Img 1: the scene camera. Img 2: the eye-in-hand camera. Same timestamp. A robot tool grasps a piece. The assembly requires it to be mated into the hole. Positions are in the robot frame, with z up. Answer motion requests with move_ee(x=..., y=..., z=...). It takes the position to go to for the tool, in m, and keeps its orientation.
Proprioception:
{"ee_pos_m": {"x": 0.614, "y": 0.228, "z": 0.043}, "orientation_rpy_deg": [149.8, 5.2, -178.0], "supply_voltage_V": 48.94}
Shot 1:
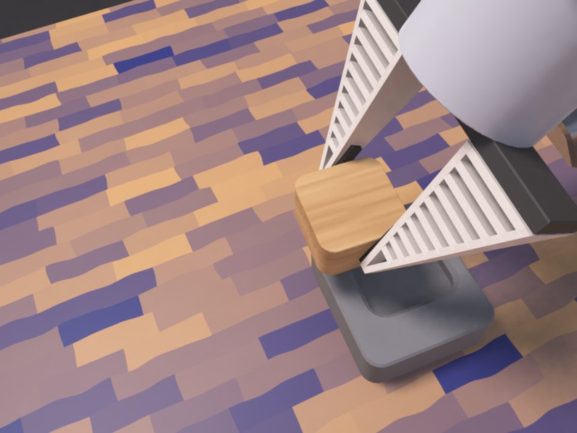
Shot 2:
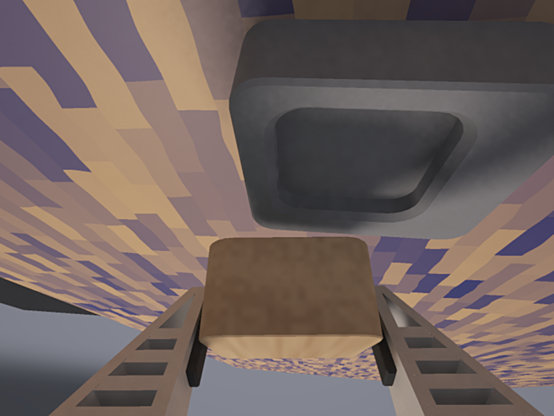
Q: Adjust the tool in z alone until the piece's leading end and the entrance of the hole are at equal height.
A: move_ee(x=0.614, y=0.228, z=0.026)
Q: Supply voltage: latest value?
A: 48.94 V
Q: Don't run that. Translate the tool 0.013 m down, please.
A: move_ee(x=0.614, y=0.228, z=0.030)
